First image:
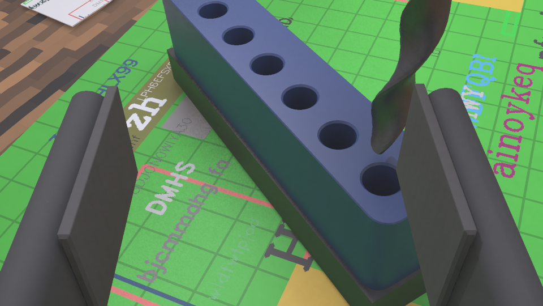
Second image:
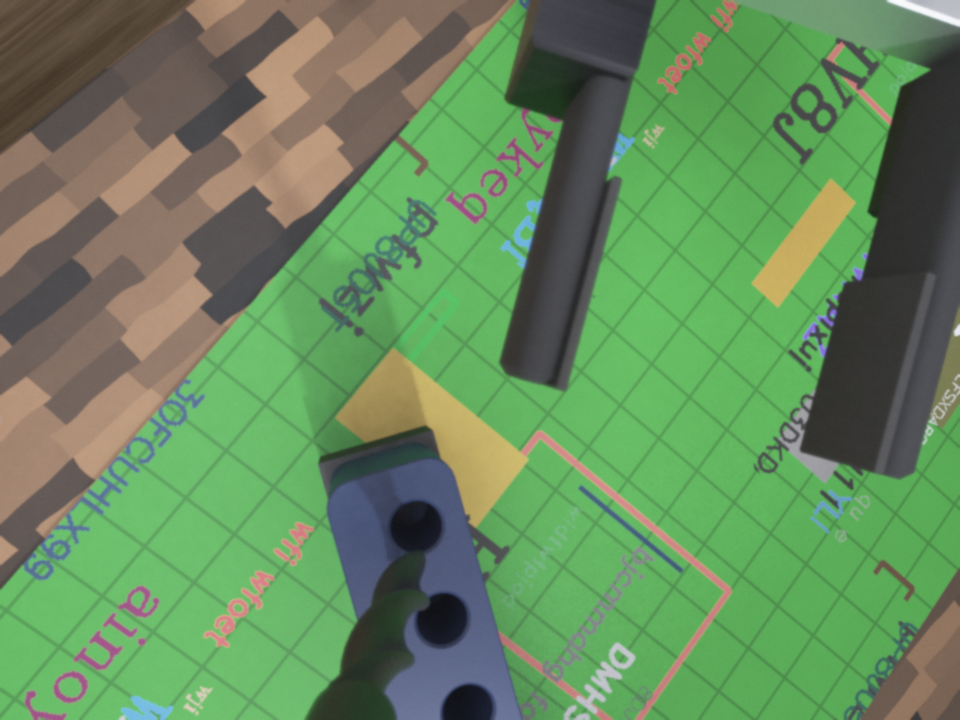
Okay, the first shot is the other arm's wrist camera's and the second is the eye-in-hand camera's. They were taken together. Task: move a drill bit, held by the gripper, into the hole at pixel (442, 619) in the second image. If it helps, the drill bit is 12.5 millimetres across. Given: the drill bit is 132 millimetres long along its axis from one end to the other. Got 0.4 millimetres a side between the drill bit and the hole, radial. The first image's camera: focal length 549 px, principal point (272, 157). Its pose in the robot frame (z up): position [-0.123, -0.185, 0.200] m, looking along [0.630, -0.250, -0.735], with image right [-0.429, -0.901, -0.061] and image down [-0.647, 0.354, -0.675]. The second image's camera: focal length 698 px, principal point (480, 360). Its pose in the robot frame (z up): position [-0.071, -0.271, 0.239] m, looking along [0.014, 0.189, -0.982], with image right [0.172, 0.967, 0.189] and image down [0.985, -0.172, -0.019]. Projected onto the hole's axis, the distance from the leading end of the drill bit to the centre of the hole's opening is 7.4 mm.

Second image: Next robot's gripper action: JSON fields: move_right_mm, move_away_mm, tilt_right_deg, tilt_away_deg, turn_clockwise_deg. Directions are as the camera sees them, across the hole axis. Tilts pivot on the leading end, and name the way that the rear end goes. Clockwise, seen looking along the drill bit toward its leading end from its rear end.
{"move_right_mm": 3.5, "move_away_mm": 16.4, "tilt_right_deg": 11, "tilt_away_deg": 4, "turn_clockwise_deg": 0}
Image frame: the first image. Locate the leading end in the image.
(378, 141)
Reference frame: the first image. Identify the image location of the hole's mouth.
(338, 134)
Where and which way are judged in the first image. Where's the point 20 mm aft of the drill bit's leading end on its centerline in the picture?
(396, 93)
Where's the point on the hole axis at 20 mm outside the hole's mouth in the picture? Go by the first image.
(339, 91)
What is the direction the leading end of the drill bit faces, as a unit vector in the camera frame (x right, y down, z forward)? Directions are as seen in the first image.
[-0.13, 0.70, 0.70]
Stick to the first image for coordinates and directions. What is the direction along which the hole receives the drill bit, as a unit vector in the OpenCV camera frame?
[0.06, 0.67, 0.74]
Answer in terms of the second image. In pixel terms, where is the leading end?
(410, 573)
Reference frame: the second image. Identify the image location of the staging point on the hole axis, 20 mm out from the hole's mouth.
(454, 650)
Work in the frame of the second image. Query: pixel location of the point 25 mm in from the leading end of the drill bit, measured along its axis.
(397, 607)
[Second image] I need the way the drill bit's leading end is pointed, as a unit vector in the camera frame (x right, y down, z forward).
[0.01, 0.02, 1.00]
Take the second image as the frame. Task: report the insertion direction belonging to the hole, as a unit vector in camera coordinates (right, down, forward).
[-0.19, 0.02, 0.98]
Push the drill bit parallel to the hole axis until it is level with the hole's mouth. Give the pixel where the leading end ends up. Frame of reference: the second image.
(408, 565)
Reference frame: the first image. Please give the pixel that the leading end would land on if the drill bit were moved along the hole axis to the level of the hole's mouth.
(377, 156)
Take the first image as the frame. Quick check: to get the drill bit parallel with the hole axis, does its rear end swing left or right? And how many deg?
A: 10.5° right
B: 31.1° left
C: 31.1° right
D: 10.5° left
D
